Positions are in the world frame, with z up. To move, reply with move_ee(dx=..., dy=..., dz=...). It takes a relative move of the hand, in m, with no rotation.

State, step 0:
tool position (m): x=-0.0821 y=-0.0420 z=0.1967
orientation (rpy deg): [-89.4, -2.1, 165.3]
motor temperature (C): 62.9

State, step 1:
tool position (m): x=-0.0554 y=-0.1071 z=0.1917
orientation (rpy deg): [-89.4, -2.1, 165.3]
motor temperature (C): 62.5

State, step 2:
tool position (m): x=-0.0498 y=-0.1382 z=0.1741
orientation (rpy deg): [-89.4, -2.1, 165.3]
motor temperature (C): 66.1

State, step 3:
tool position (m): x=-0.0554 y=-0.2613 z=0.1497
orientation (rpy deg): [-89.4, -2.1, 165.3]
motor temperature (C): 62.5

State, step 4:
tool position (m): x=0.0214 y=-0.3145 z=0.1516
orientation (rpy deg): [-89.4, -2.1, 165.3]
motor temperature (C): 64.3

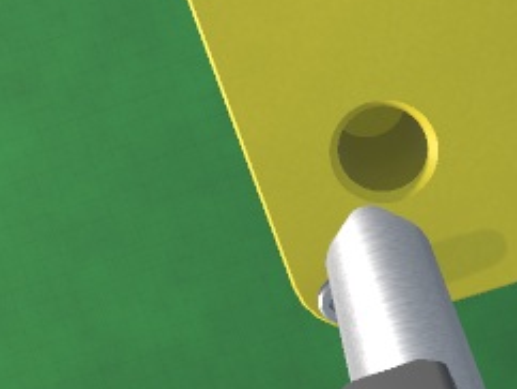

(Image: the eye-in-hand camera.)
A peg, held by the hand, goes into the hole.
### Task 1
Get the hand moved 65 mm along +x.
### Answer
move_ee(dx=0.0650, dy=0.0000, dz=0.0000)
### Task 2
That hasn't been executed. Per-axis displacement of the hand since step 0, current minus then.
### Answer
x=0.1035 y=-0.2725 z=-0.0451
